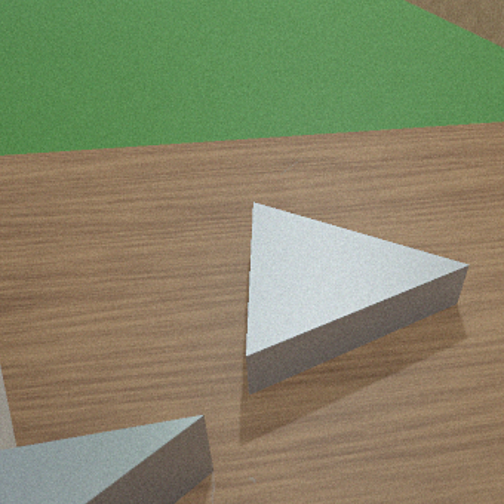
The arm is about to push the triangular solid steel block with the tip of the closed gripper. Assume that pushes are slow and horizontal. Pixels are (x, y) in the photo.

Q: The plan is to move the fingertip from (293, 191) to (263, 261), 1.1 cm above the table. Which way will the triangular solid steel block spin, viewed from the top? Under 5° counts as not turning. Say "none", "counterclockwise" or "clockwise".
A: counterclockwise
